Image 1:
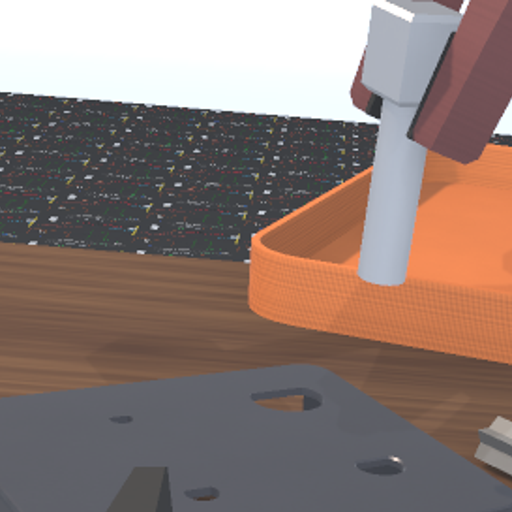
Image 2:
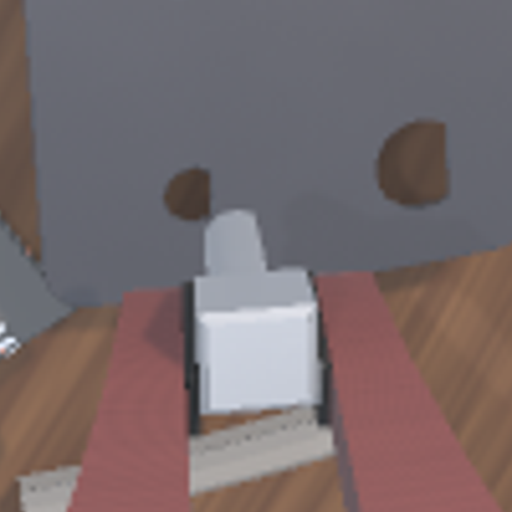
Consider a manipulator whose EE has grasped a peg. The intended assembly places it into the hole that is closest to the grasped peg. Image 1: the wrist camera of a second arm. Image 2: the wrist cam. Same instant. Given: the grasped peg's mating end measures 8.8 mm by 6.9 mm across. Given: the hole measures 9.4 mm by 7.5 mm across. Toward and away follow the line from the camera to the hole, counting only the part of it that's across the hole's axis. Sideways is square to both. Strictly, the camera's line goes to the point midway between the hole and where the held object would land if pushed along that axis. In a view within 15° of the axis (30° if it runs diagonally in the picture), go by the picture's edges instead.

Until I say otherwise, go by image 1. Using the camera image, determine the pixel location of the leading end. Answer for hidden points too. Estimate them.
(381, 276)
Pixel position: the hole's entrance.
(380, 464)
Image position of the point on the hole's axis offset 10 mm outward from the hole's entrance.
(385, 416)
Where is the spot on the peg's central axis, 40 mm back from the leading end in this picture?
(417, 46)
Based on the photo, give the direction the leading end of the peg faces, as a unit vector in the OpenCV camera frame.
[-0.14, 0.84, 0.53]
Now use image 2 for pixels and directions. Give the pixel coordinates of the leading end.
(236, 240)
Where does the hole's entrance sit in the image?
(194, 196)
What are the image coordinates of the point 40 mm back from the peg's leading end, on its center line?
(255, 343)
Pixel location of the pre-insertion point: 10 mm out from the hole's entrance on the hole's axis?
(202, 212)
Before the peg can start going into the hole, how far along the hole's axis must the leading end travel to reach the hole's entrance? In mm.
36.9 mm
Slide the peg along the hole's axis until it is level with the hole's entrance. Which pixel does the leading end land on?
(200, 178)
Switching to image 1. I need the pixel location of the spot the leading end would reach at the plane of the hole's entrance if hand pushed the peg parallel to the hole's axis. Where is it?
(363, 464)
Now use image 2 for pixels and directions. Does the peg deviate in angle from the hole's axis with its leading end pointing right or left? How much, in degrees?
right, 6°
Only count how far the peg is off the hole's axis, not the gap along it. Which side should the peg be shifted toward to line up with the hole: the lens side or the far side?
the far side
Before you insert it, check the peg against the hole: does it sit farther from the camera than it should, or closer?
Closer
